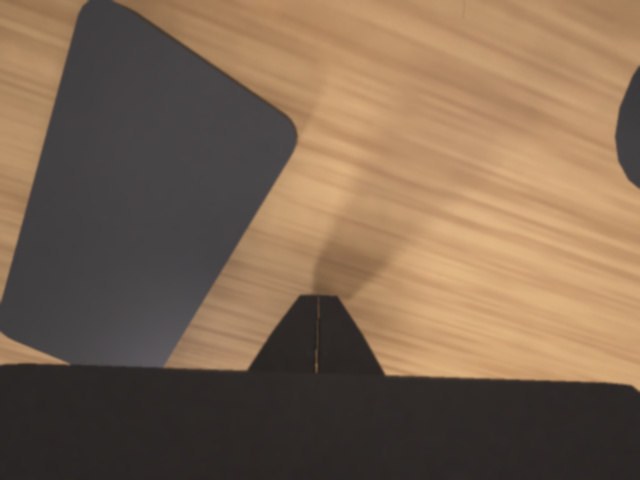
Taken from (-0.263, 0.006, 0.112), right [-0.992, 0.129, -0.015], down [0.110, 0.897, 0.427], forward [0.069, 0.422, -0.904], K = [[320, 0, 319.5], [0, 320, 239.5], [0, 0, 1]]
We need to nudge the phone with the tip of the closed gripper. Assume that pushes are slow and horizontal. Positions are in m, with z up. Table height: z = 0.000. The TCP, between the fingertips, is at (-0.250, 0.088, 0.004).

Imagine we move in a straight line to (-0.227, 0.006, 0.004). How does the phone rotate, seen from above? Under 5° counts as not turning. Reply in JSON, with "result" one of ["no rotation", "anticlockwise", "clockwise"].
{"result": "anticlockwise"}

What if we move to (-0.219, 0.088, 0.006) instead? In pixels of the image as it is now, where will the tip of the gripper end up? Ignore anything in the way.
(244, 318)
